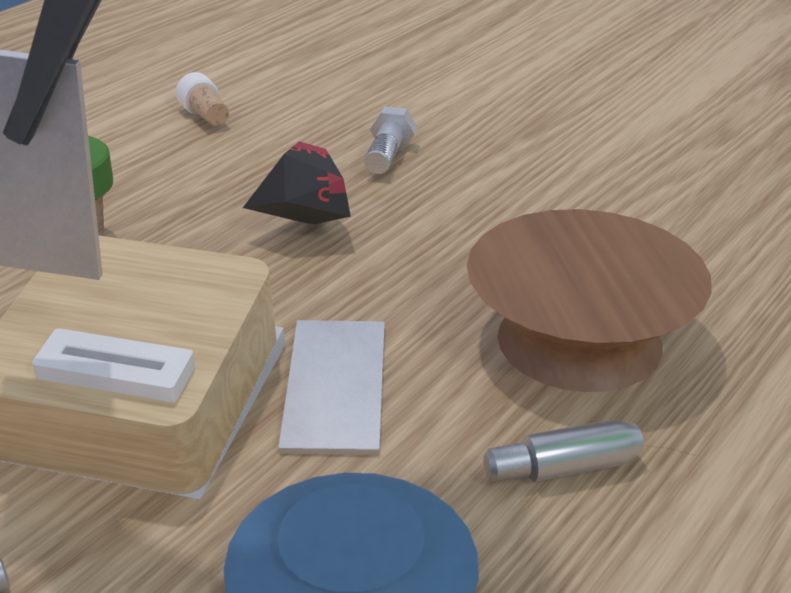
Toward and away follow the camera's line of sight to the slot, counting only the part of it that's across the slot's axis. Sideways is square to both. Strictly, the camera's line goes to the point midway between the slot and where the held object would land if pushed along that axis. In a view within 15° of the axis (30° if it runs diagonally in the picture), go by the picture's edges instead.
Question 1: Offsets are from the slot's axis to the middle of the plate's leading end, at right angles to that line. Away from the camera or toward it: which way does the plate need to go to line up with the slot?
toward
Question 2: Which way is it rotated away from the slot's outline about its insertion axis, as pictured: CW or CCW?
CCW
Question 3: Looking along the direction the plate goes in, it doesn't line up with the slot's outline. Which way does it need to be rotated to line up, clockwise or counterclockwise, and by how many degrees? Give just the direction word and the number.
clockwise 6.1
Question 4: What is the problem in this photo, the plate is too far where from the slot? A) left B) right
A
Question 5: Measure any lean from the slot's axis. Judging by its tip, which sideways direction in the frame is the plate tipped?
Left
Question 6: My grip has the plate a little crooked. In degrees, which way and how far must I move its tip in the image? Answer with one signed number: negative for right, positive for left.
-5.6°
